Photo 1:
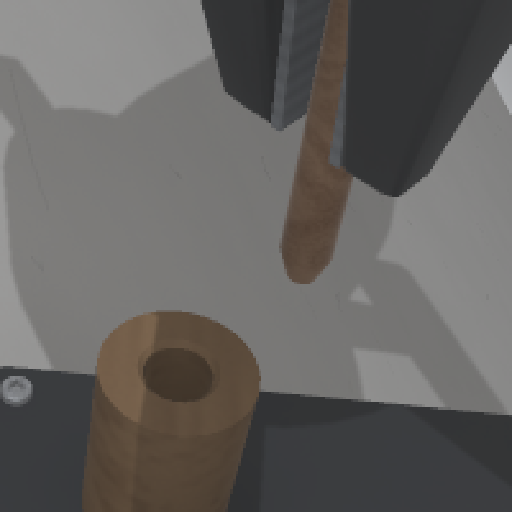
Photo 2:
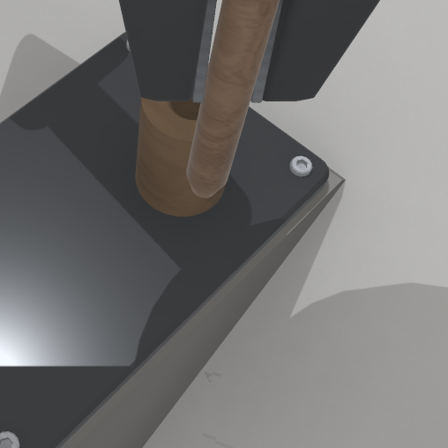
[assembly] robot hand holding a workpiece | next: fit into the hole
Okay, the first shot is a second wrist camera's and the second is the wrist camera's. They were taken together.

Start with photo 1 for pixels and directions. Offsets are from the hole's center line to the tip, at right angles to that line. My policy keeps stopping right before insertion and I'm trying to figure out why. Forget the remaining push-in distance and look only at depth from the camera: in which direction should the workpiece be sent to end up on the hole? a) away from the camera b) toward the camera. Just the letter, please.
b

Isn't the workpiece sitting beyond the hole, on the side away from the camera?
Yes

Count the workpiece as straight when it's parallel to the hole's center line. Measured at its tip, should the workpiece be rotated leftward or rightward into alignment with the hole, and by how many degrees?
Leftward, 2°

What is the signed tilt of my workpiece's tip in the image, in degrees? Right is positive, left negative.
2°

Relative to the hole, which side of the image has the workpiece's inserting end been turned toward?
Right

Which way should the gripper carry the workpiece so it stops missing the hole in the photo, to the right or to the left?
It should carry it to the left.
